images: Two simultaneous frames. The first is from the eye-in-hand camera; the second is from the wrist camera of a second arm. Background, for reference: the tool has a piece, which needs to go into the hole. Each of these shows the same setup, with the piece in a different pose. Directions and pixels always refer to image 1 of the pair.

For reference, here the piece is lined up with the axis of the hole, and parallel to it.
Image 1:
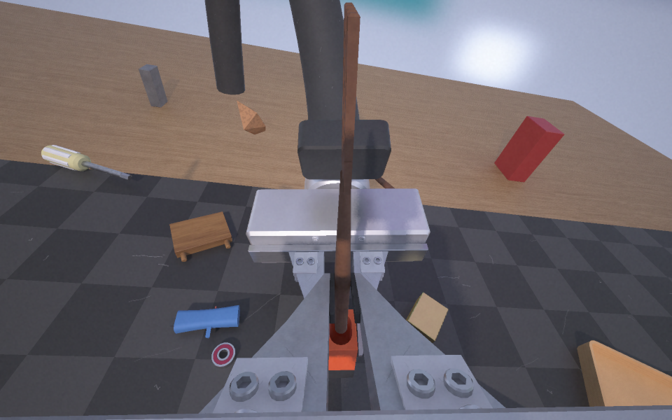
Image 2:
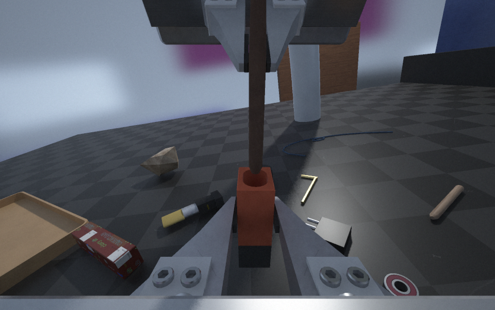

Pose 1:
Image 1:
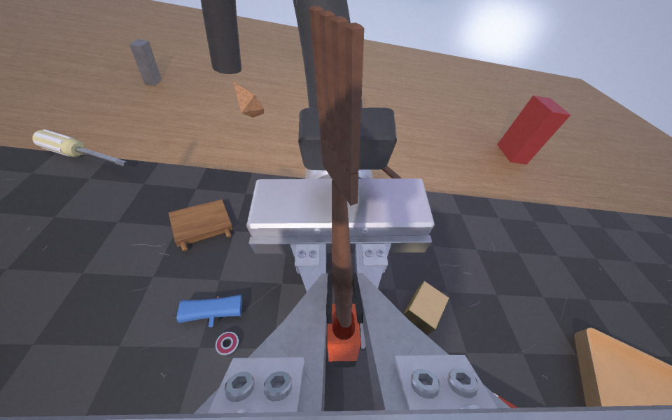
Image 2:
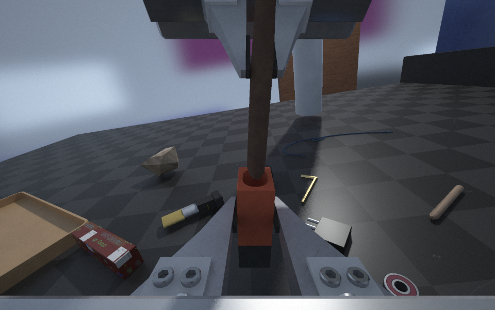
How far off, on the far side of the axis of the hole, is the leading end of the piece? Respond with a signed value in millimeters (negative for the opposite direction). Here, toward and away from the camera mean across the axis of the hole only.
1.3
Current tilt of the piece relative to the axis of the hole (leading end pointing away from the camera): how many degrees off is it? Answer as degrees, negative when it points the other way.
0
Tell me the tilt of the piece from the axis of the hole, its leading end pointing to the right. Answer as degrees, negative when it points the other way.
2
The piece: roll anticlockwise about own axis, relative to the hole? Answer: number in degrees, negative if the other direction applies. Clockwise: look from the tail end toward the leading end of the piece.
24
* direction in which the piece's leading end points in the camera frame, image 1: [0.03, 0.68, 0.74]

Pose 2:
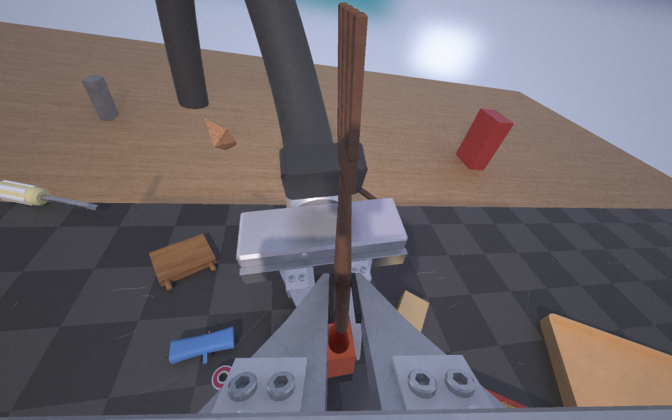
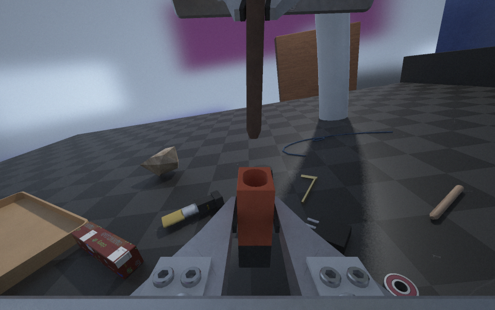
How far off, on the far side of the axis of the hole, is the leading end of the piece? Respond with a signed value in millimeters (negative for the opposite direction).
-1.2
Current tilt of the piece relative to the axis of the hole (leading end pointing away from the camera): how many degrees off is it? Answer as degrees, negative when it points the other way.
0
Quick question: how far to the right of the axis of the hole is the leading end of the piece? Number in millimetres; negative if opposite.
1.3
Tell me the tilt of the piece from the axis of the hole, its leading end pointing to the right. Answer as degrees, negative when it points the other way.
0
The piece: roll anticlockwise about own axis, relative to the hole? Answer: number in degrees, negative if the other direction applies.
0
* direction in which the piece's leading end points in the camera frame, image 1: [0.00, 0.73, 0.69]

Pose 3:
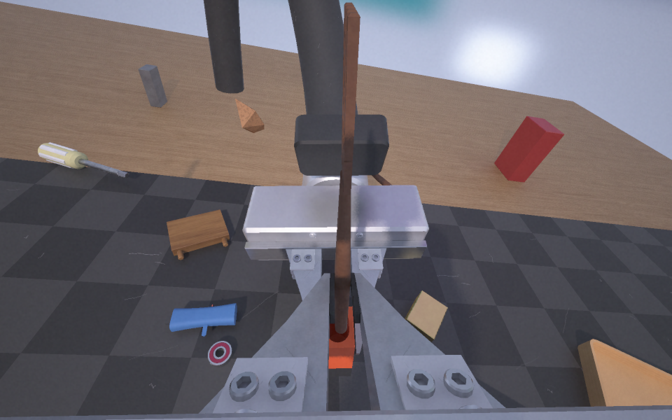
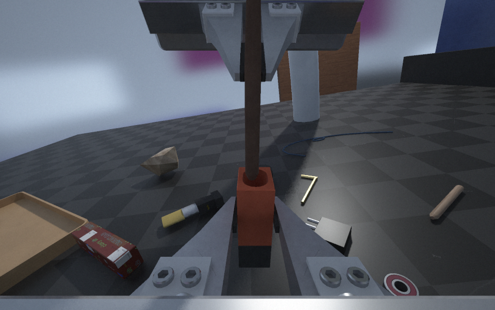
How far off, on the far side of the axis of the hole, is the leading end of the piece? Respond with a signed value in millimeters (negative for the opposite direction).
0.0
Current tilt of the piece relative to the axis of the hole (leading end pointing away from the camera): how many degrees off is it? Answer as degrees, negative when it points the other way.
0
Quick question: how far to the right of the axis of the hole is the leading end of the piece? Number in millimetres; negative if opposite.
1.7
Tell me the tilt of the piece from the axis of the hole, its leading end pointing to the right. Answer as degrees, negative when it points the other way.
0
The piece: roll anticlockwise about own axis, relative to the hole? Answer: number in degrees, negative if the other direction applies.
0
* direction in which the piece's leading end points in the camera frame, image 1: [0.00, 0.73, 0.69]
